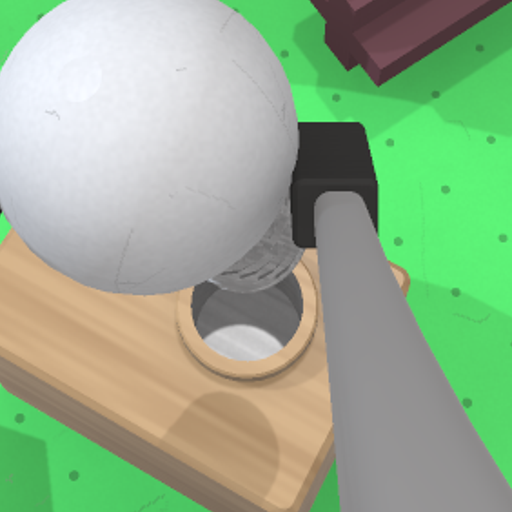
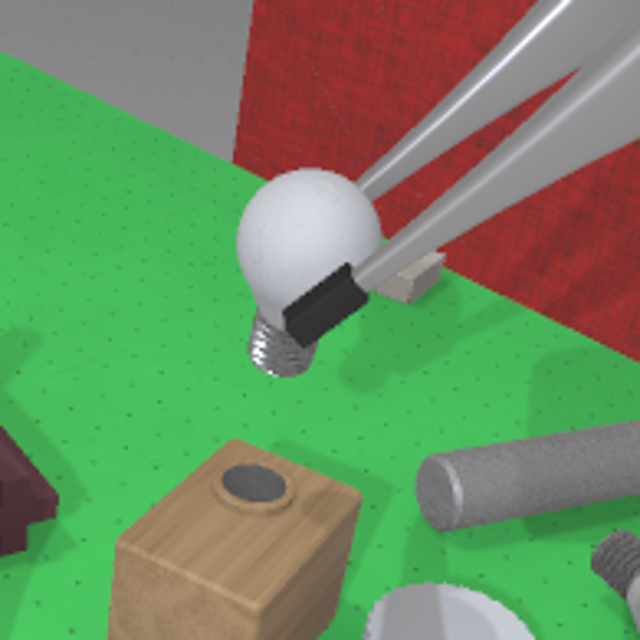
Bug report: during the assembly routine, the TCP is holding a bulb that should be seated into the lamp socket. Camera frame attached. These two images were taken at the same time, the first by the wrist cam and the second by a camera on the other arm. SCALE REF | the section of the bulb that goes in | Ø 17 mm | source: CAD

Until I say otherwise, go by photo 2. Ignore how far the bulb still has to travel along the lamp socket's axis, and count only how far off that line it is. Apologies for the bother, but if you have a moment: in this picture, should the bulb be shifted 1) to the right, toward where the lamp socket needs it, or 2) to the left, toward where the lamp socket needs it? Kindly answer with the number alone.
2
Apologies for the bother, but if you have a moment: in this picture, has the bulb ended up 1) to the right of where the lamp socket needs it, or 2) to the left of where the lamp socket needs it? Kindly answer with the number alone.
1
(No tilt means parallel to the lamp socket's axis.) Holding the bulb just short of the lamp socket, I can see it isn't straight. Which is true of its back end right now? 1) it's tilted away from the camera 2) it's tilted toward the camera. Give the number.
2
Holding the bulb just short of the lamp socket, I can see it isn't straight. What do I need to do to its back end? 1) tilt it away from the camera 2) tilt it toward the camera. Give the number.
1
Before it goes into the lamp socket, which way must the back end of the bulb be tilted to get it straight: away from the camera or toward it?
The back end must be tilted 17° away from the camera.
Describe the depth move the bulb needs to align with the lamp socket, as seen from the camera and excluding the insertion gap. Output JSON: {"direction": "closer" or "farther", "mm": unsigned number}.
{"direction": "closer", "mm": 1}
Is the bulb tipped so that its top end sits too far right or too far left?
right
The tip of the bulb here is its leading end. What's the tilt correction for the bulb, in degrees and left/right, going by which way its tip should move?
4° right
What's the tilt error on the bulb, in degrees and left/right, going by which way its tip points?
4° left
